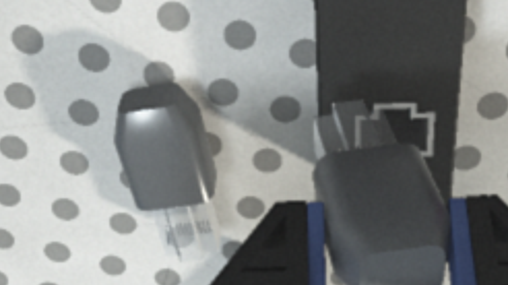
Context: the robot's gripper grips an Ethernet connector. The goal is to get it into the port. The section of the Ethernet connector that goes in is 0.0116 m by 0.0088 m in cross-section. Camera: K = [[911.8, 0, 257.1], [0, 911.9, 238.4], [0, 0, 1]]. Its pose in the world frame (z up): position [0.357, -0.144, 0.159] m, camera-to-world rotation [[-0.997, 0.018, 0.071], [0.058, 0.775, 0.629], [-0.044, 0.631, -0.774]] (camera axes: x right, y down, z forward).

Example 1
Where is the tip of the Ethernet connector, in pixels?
x=347, y=128
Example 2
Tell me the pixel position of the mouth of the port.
x=394, y=135
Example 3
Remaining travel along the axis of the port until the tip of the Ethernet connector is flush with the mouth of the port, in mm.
11.0 mm
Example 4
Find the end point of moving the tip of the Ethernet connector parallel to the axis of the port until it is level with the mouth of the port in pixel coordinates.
x=345, y=95
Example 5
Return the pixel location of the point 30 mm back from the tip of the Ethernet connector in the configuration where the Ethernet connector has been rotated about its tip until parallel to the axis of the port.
x=354, y=241
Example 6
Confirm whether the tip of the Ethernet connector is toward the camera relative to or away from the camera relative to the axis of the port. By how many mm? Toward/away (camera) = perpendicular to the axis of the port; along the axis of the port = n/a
toward, 9.6 mm
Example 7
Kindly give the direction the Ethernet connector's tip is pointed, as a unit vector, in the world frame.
[0.16, -0.01, -0.99]
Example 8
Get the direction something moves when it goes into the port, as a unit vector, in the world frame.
[0.00, 0.00, -1.00]
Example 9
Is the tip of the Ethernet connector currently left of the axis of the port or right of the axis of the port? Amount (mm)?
left, 7.9 mm
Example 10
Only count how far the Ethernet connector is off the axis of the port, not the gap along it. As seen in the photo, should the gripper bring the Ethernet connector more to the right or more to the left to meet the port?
It should bring it more to the right.
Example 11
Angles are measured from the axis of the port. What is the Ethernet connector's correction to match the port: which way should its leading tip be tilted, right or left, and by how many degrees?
Right, 9.4 degrees
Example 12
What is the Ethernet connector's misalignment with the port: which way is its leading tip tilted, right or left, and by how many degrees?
Left, 9.4 degrees
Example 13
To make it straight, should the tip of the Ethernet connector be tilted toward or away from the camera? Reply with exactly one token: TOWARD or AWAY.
AWAY
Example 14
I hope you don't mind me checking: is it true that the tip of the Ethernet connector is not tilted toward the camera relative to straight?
No
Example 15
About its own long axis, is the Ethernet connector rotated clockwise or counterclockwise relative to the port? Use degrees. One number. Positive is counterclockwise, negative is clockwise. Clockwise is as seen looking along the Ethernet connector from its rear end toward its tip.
0.0
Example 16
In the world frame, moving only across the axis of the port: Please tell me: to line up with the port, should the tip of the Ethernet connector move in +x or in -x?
-x
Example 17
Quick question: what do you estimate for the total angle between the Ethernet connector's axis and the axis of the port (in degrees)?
9.5°
